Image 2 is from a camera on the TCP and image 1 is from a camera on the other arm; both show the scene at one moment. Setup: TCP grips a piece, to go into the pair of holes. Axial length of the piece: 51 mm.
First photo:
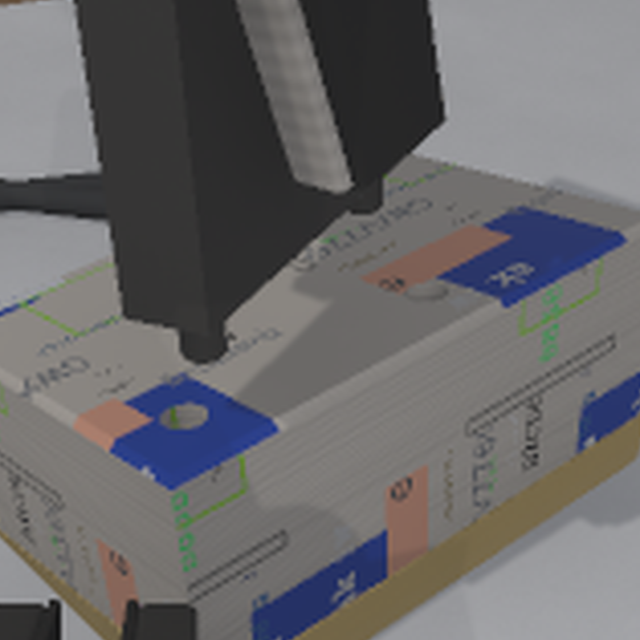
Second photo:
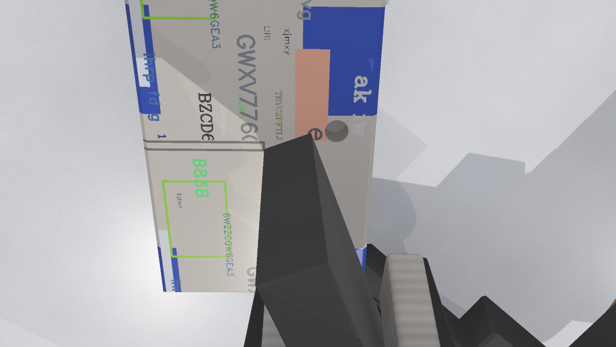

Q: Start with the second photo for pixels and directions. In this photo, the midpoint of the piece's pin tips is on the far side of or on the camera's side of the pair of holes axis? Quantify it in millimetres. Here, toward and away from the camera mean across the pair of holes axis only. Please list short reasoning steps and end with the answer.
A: The second photo: leading end at [325, 225], pair of holes at [333, 204]
The first photo: leading end at [291, 275], pair of holes at [312, 350]
Let g be the gap along the axis, d the offset away from the second photo's camera, and s the offset to the right in the second photo
s ≈ -2.4 mm
In the second photo it looks 4.7 mm out along the axis: 0.5 g + 0.87 d + 0.02 s = 4.7
In the first photo it looks 8.9 mm out along the axis: 0.88 g - 0.35 d - 0.32 s = 8.9
Solving: g = 9.3 mm, d = 0.1 mm
So: far side, 0.1 mm

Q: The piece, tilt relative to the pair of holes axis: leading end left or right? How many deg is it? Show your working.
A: Leading end at [325, 225]
30 mm back along its center line: [337, 310]
If it were straight, that would be at [332, 311]
The difference has a component of 5.2 px right
At about 5.38 px/mm, that's 5.2 / 5.38 = 1.0 mm
Its rear end leans asin(1.0 / 30) = 2° that way, so its leading end points left
So: left, 2°

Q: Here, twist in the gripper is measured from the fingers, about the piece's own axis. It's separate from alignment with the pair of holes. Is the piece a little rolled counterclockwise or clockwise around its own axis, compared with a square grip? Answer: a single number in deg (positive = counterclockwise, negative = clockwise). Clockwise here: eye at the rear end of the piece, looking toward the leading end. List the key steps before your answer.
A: Across its leading end, its midline runs from [315, 228] to [335, 221]
Square in the fingers, that would run from [315, 225] to [336, 224]
So it's rolled about 20° counterclockwise
So: 20

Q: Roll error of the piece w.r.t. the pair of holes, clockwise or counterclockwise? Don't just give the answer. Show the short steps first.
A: Across its leading end, its midline runs from [315, 228] to [335, 221]
Matched to the pair of holes, that would run from [315, 225] to [336, 224]
So it's rolled about 20° counterclockwise
So: counterclockwise

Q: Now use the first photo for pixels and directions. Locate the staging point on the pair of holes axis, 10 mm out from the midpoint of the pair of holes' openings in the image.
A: [307, 274]

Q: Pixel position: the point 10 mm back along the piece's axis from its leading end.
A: [286, 193]

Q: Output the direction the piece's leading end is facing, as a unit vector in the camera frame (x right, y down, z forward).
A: [0.12, 0.78, 0.61]

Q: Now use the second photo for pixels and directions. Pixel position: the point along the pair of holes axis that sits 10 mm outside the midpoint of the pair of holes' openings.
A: [336, 225]

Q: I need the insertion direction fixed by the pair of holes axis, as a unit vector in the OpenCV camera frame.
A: [-0.01, -0.45, 0.89]

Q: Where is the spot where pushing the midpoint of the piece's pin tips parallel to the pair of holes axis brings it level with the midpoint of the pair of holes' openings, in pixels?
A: [324, 205]

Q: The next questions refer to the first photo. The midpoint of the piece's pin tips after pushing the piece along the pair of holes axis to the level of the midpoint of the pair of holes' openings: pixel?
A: [296, 345]

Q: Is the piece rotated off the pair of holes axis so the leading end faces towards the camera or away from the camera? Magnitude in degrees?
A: away, 1°
